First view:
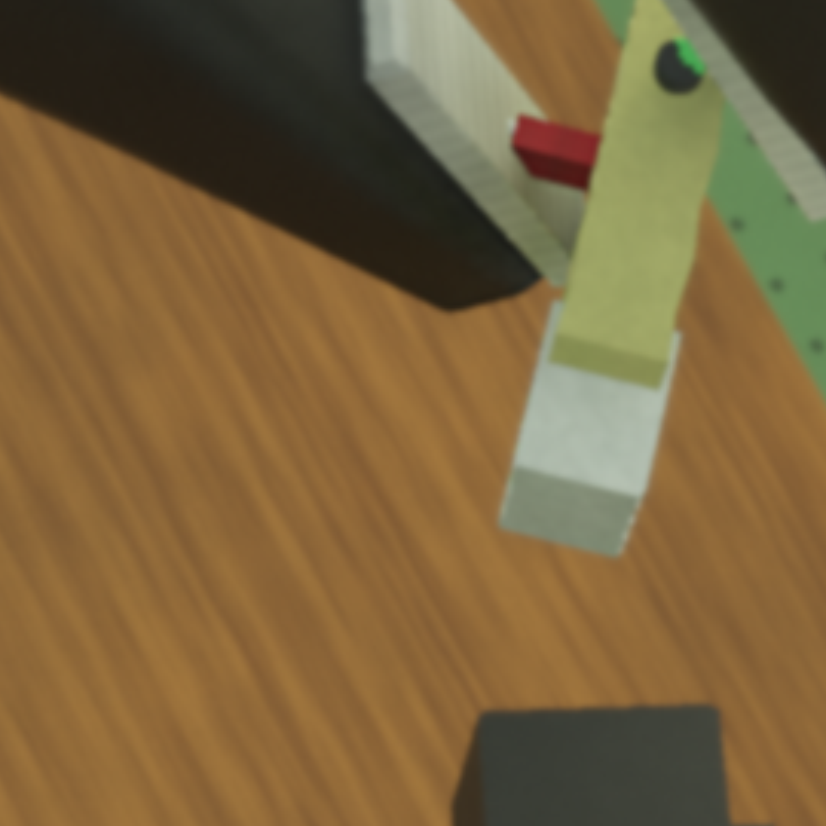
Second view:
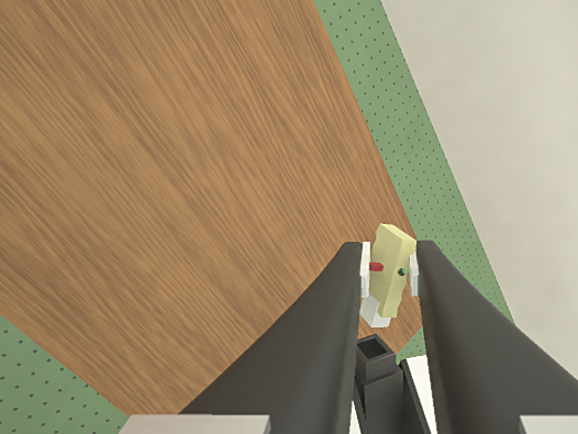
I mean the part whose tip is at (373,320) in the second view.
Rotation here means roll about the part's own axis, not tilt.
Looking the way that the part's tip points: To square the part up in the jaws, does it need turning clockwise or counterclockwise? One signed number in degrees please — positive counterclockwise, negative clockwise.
-30

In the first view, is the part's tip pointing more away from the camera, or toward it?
Toward

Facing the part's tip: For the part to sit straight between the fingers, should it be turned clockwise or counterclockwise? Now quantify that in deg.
Counterclockwise, 30°

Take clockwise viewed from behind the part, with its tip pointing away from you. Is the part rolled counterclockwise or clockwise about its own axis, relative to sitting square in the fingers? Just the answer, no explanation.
Counterclockwise

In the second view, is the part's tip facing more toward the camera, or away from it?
Away
